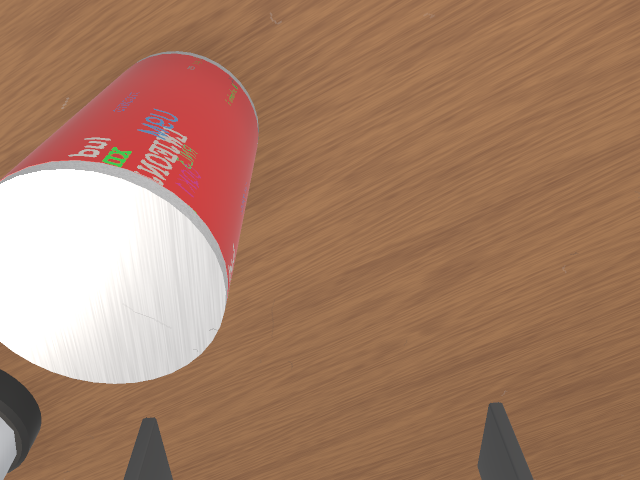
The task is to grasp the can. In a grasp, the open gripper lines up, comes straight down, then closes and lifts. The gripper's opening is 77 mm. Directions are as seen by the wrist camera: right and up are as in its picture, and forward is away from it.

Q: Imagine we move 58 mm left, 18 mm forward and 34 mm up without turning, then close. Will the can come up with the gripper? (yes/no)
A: yes
